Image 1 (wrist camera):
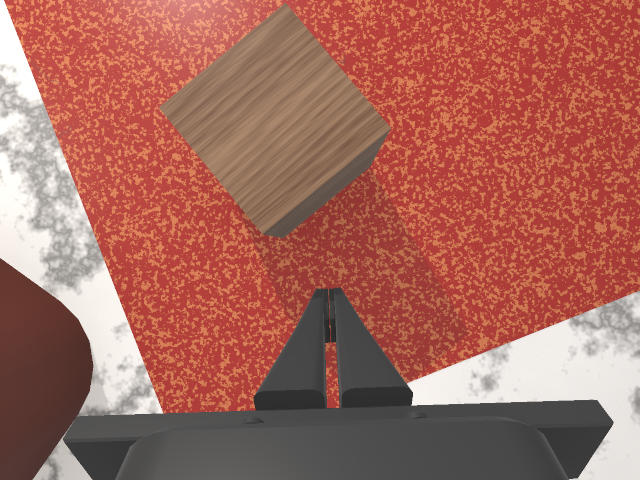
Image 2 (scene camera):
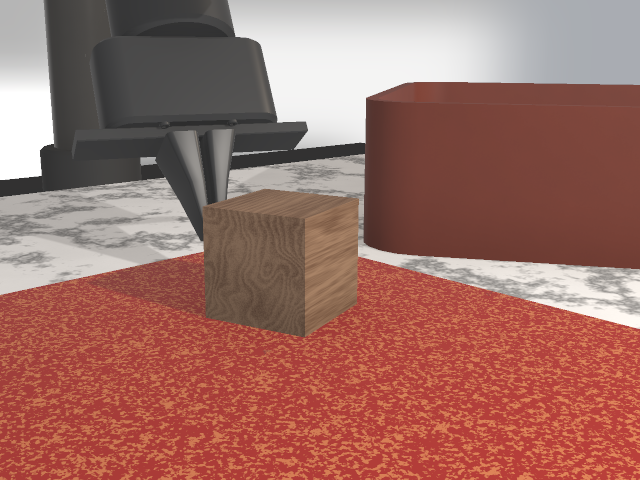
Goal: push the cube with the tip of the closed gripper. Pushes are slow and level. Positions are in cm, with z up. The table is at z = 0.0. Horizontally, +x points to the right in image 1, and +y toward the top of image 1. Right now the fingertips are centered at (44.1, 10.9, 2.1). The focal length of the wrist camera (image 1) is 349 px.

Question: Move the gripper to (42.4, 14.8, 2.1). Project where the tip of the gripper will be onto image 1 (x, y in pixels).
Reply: (281, 191)

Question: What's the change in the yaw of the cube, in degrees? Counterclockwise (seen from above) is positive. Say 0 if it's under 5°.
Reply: -14

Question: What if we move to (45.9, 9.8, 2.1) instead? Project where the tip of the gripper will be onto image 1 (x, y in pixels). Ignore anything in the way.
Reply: (378, 331)

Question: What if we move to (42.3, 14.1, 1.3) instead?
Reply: (281, 213)

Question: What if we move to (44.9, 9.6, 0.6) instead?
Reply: (347, 326)

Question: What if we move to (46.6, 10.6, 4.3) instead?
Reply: (413, 323)

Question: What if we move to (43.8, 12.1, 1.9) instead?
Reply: (321, 268)

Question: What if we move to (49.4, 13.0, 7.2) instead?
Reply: (580, 237)

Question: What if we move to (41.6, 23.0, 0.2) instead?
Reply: (269, 5)
